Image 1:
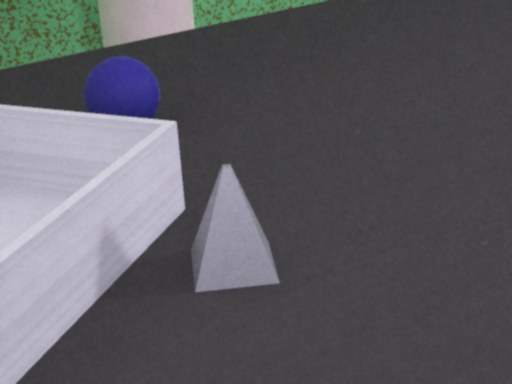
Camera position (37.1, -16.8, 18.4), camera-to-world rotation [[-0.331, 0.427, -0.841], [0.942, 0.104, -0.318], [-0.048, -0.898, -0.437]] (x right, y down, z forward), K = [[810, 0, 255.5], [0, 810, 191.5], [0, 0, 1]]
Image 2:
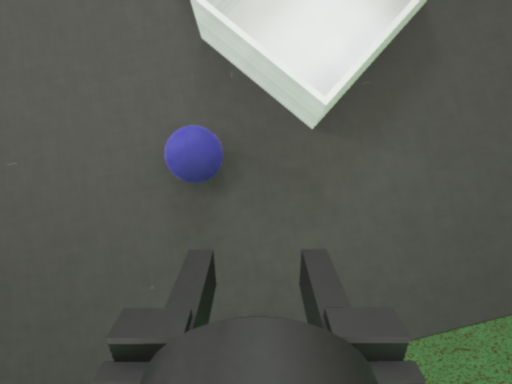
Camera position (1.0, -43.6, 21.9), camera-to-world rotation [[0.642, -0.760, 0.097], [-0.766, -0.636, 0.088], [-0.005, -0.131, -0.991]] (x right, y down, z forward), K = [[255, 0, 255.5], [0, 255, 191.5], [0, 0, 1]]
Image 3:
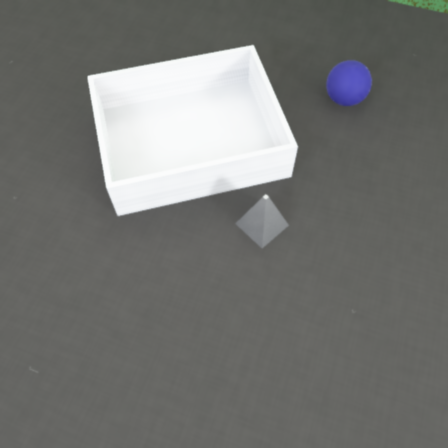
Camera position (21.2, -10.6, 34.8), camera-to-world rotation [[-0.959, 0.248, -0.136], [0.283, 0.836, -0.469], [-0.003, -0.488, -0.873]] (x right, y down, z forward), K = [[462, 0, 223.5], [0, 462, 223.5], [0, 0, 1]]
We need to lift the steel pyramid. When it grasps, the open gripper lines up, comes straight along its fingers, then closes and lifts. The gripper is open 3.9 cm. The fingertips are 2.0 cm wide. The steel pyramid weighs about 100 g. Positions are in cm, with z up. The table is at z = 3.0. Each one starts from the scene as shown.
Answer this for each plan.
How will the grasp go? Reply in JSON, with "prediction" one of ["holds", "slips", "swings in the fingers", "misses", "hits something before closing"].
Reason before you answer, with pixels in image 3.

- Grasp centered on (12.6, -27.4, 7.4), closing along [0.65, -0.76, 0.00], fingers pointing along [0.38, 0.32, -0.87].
Open fingertips: (251, 171) and (298, 196)
Their height above the table: 4.4 cm
Way in: clear.
Between the pads: nothing. They close 0.8 cm short of it.
Answer: {"prediction": "misses"}

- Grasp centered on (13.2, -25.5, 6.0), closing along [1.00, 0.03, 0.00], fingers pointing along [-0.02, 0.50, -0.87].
Open fingertips: (247, 226) and (298, 211)
Their height above the table: 3.0 cm
Way in: clear.
The fingers overlap it by 1.6 cm from their tips.
They meet a corner or a slope.
That's too steep for friction to hold.
Answer: {"prediction": "slips"}
